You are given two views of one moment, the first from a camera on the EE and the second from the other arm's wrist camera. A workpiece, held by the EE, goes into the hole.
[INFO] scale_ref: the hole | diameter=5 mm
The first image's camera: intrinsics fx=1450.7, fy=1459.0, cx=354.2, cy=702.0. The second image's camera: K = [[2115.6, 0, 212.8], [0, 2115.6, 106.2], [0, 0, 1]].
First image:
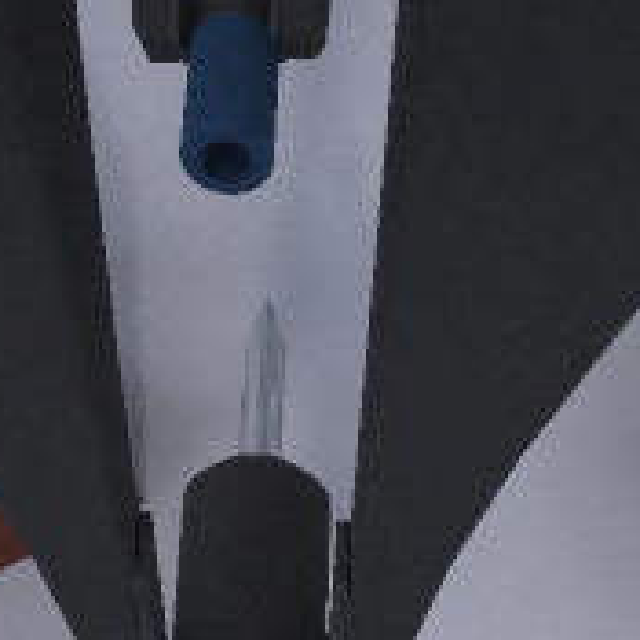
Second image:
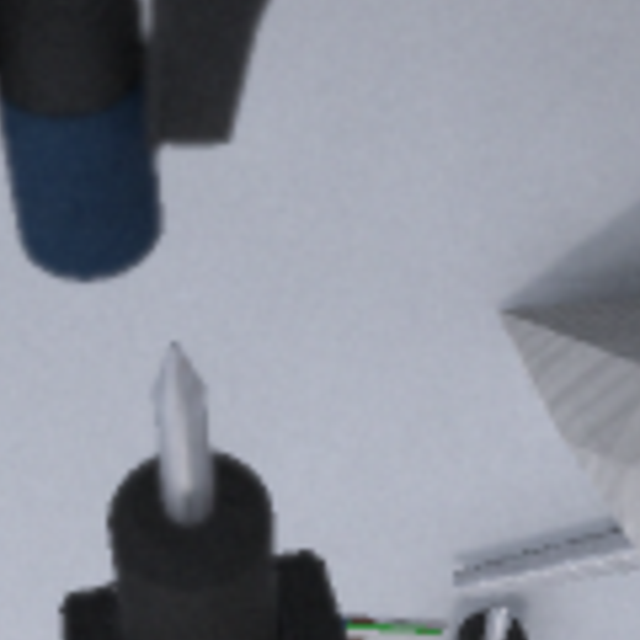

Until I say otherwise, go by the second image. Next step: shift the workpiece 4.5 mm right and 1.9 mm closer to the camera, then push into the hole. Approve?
No. That move goes the wrong way. Shift the workpiece 4.5 mm left and 1.9 mm closer to the camera. Then guide it straight in.
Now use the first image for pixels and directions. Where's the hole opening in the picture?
(226, 162)
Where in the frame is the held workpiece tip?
(268, 302)
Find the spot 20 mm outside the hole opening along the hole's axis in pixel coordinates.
(213, 329)
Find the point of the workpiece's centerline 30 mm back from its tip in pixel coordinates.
(252, 588)
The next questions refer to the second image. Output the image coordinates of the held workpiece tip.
(174, 344)
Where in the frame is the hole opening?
(91, 228)
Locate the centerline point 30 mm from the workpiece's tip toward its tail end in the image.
(195, 575)
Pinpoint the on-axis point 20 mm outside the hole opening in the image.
(115, 416)
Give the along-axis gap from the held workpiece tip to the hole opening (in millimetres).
15.2 mm
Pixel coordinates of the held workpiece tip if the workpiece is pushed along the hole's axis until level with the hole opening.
(160, 197)
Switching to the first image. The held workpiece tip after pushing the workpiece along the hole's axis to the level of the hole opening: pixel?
(275, 177)
